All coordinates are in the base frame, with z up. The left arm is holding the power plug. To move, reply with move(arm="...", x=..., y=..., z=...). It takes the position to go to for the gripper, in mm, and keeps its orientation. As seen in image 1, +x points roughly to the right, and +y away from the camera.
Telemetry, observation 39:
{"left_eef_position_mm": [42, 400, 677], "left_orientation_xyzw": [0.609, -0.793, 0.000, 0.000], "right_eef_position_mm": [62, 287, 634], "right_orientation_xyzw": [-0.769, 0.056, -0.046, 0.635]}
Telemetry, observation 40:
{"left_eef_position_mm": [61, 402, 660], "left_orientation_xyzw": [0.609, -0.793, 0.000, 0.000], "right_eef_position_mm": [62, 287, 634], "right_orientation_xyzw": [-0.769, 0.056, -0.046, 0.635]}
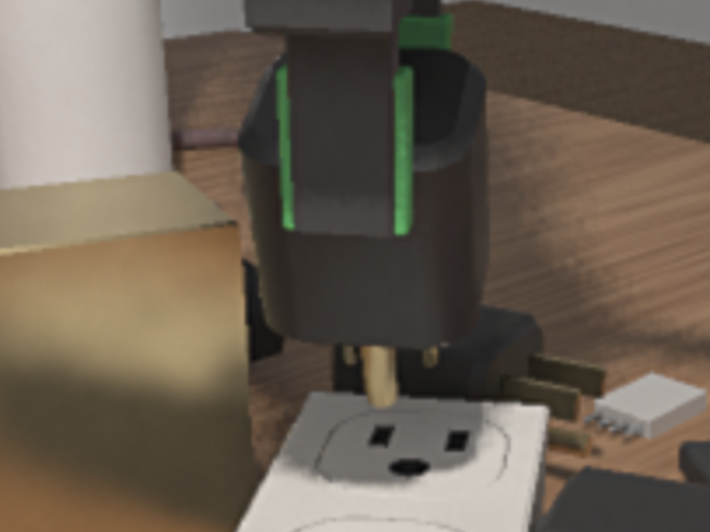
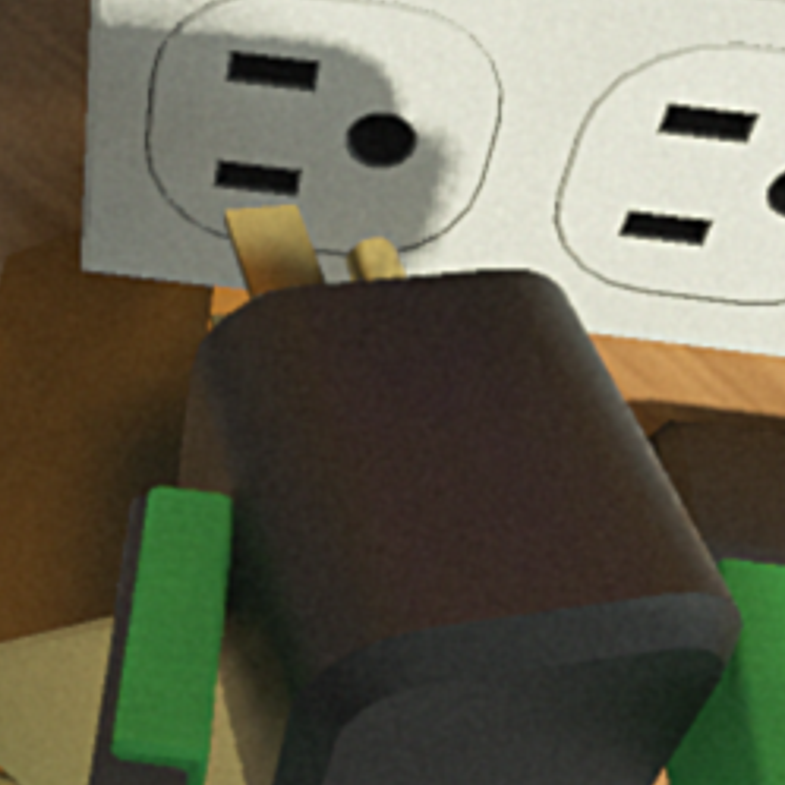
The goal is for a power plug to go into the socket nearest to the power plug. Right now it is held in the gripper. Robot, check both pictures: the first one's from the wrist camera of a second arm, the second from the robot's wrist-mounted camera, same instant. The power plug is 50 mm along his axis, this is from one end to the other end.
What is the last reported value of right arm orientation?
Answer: [-0.769, 0.056, -0.046, 0.635]
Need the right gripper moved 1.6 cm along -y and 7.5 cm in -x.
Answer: move(arm="right", x=-13, y=271, z=634)
